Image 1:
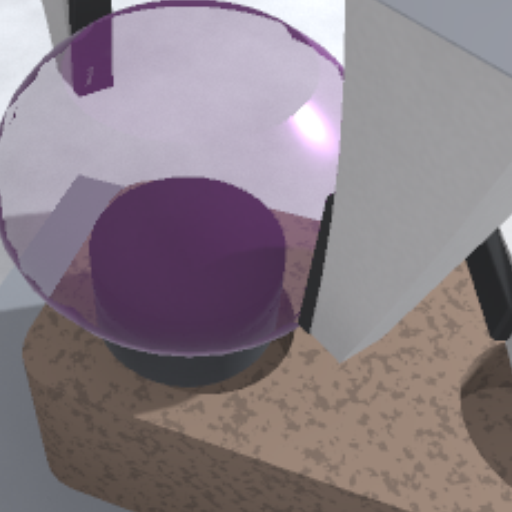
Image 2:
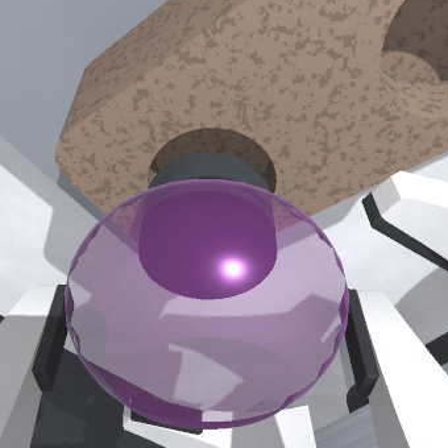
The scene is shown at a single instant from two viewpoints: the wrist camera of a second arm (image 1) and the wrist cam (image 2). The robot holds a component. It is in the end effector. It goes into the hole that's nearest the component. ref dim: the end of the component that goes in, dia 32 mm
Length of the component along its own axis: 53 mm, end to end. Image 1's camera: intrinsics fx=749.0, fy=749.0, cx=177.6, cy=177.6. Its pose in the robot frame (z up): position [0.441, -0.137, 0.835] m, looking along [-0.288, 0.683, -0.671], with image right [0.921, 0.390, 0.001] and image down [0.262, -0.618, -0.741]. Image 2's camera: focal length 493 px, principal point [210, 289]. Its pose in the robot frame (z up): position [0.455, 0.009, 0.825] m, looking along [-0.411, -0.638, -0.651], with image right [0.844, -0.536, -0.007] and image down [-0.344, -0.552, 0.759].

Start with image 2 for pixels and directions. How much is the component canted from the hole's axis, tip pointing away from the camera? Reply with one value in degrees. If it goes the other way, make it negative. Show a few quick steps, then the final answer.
Tip at [208, 203]
50 mm back along its center line: [205, 374]
If it were straight, that would be at [205, 374]
The difference has a component of 0.0 px farther from the camera
At about 2.75 px/mm, that's 0.0 / 2.75 = 0.0 mm
Its rear end leans asin(0.0 / 50) = 0° that way
Final answer: 0
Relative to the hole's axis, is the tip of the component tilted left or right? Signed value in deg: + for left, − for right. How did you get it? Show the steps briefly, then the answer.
Tip at [208, 203]
50 mm back along its center line: [205, 374]
If it were straight, that would be at [205, 374]
The difference has a component of 0.0 px right
At about 5.29 px/mm, that's 0.0 / 5.29 = 0.0 mm
Its rear end leans asin(0.0 / 50) = 0° that way
Final answer: 0
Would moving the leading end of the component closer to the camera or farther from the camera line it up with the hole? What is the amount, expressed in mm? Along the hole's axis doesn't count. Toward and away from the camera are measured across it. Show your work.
Image 2: tip at [208, 203], hole at [212, 185]
Image 1: tip at [186, 312], hole at [206, 315]
Let g be the gap along the axis, d the offset away from image 2's camera, and s the offset to the right in image 2
s ≈ -0.8 mm
In image 2 it looks 4.6 mm out along the axis: 0.61 g + 0.79 d = 4.6
In image 1 it looks 0.3 mm out along the axis: 0.61 g - 0.48 d - 0.63 s = 0.3
Solving: g = 2.6 mm, d = 3.8 mm
Final answer: closer, 3.8 mm
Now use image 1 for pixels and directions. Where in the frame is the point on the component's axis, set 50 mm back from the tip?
[189, 82]
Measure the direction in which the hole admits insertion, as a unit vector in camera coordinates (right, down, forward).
[0.00, 0.74, 0.67]
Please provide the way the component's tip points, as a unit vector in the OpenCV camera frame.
[0.00, 0.74, 0.67]
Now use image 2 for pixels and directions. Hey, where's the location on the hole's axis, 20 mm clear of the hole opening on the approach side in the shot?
[211, 240]
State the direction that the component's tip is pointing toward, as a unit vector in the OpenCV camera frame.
[0.01, -0.76, 0.65]
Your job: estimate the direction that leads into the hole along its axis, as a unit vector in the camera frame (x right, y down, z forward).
[0.01, -0.76, 0.65]
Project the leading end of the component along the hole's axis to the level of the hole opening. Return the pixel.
[208, 197]
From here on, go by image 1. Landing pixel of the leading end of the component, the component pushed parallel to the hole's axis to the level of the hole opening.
[186, 322]
